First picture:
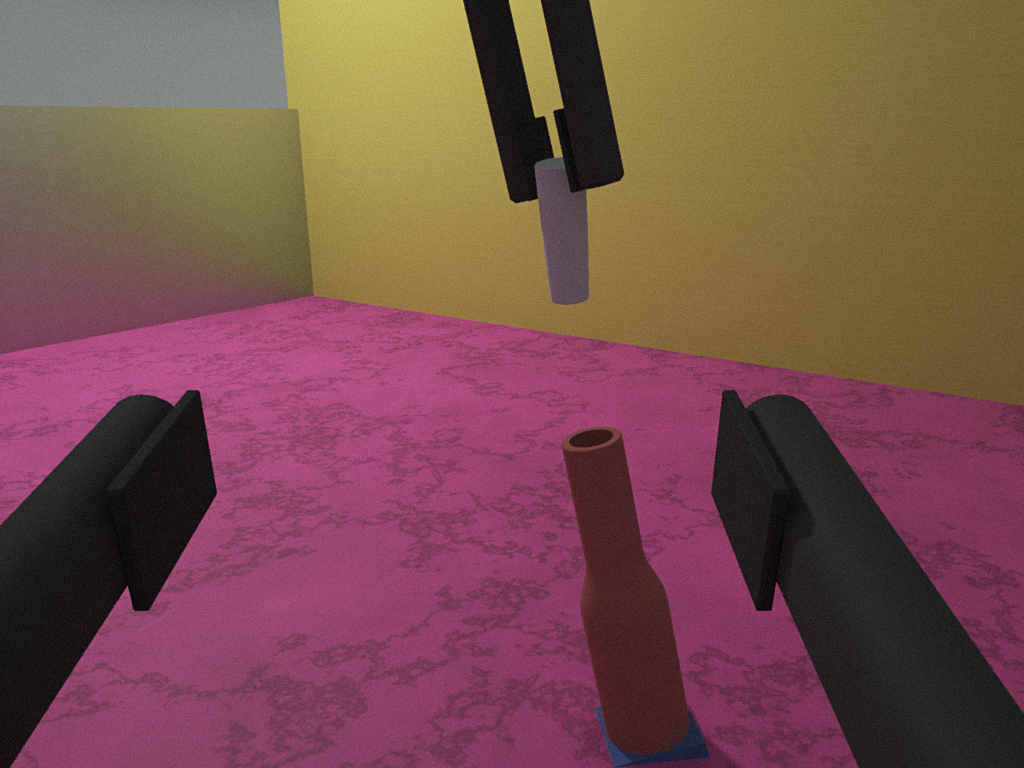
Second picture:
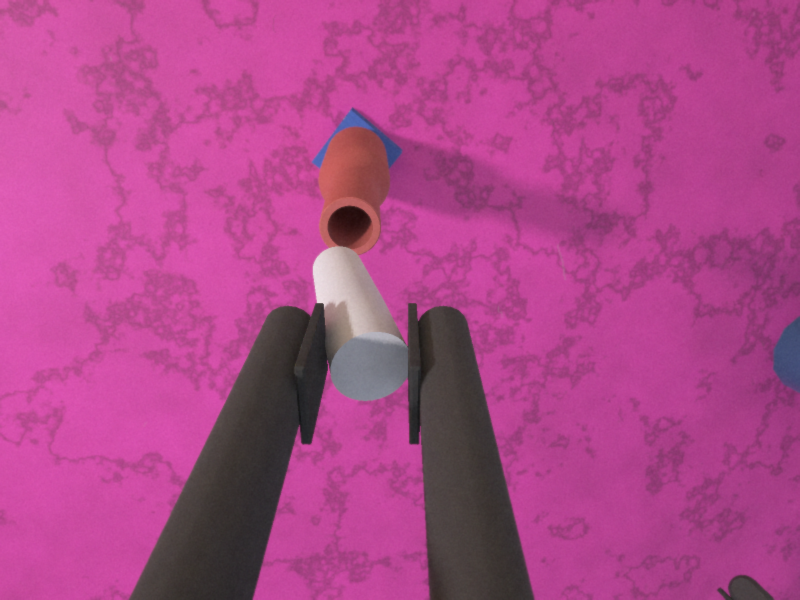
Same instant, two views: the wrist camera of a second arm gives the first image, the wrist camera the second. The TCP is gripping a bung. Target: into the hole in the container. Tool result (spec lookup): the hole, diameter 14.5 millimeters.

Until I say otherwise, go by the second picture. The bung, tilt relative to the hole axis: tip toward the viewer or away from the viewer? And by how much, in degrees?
1° toward

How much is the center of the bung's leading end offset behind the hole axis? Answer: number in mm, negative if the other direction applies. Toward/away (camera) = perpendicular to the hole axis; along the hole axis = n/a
-4

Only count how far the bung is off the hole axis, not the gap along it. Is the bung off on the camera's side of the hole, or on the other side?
the camera's side

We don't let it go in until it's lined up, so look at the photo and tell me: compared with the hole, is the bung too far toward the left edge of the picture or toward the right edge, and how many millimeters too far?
Toward the left edge, 2 mm

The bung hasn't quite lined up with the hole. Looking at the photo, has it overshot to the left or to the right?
It has overshot to the left.

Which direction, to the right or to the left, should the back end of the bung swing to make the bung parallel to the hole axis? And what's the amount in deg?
11° left
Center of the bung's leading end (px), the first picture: (569, 297)
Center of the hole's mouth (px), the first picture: (591, 438)
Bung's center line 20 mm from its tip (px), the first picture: (565, 235)
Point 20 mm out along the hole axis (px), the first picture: (579, 379)
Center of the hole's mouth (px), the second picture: (350, 227)
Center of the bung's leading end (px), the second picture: (337, 269)
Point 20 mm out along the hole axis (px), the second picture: (348, 249)
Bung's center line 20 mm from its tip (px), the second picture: (351, 309)
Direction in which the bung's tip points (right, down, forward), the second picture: [-0.24, -0.46, 0.85]
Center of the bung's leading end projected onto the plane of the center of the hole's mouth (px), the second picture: (344, 214)
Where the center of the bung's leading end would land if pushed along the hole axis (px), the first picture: (596, 432)
